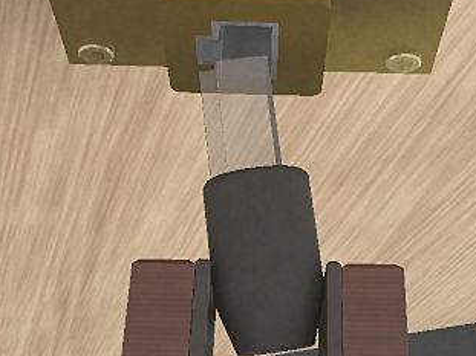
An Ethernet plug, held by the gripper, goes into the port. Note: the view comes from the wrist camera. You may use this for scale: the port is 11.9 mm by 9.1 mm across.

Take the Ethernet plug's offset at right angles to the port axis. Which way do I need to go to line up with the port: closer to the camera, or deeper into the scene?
Closer to the camera.

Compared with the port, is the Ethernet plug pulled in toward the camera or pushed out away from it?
Pushed out

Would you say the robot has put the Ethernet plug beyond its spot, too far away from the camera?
Yes

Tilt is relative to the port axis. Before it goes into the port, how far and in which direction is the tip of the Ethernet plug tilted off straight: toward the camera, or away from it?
12° toward the camera

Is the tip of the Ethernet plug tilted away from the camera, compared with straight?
No

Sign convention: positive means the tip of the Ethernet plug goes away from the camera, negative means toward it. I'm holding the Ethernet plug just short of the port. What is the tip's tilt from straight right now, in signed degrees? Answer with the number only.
-12

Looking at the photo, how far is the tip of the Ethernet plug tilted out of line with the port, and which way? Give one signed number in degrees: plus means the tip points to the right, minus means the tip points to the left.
-9°
